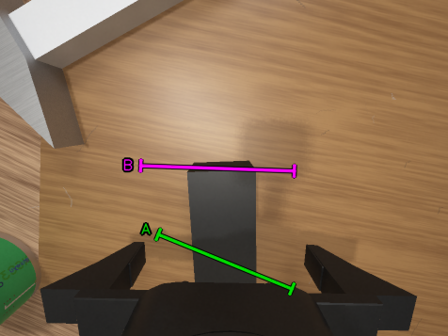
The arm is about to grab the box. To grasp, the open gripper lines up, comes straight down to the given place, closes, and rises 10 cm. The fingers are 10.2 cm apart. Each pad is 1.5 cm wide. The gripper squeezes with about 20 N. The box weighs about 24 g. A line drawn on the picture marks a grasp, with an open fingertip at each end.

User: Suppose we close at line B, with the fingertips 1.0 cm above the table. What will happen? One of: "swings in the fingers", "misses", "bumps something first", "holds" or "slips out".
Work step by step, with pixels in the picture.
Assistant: Open fingertips: (140, 165) and (294, 171)
Way in: clear.
The fingers overlap it by 2.0 cm from their tips.
Width at the pads: 3.9 cm
Once gripped, the pads press on it head-on.
Weight: about 24 g
Center of mass: (223, 224), 3.8 cm horizontally from the middle of where it's gripped
The pads can hold that.
Answer: holds
